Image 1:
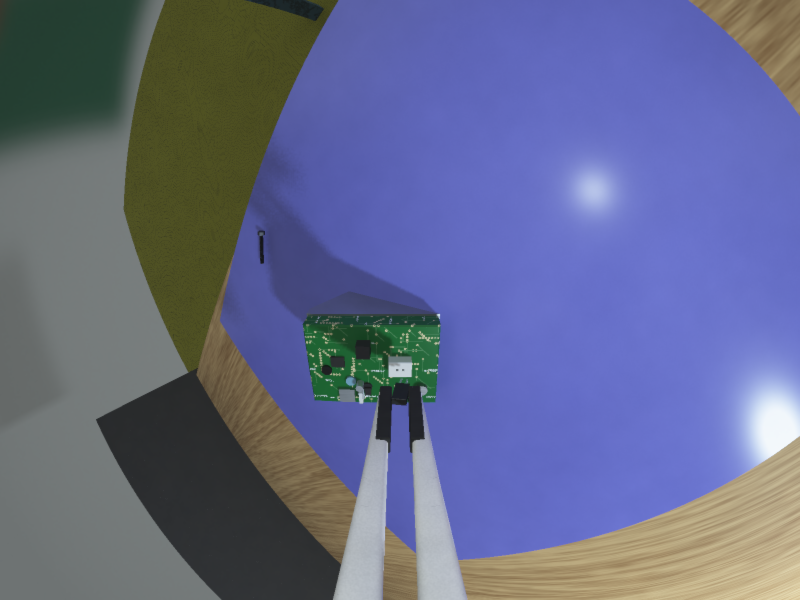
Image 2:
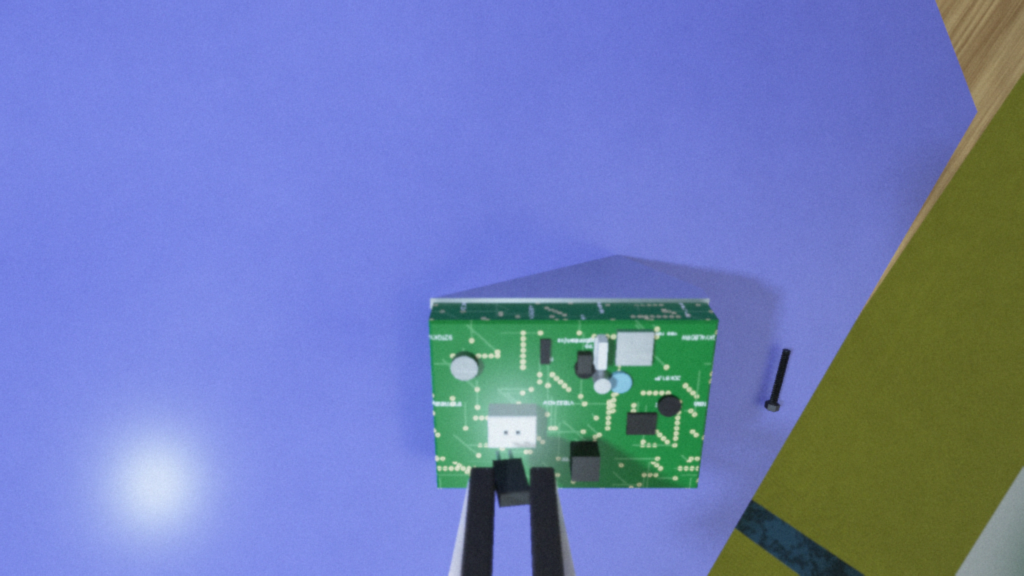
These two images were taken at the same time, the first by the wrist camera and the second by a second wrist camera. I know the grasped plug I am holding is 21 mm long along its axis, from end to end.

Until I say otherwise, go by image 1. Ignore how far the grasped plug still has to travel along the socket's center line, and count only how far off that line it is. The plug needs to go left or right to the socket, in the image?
Left
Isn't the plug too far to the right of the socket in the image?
Yes
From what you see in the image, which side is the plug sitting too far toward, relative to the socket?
The right
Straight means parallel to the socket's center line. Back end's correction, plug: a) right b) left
a
